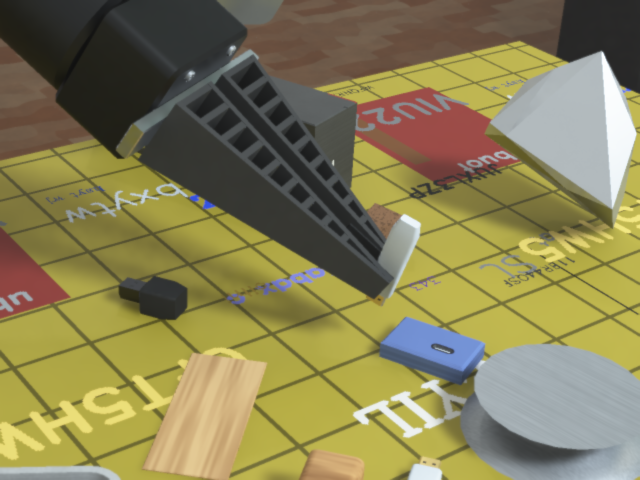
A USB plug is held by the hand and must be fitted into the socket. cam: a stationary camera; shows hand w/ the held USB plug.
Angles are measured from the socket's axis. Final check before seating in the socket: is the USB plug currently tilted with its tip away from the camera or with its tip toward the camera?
It is tilted with its tip 12° away from the camera.
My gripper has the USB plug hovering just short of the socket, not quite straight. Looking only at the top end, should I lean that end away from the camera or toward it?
Away from the camera.
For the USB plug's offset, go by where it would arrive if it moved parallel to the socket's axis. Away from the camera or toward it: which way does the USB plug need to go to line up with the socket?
toward
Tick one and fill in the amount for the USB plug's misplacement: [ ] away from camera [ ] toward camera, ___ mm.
Away from camera, 12 mm
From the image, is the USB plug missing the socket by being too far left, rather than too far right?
Yes
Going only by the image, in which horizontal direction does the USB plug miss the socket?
Leftward
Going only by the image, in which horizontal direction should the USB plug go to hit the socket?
Rightward
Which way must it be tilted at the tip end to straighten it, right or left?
right
